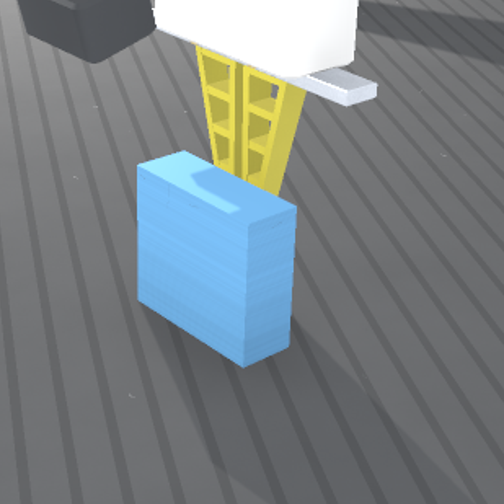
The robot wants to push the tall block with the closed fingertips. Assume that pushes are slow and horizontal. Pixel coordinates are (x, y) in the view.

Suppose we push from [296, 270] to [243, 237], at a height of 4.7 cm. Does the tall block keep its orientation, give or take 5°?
Yes
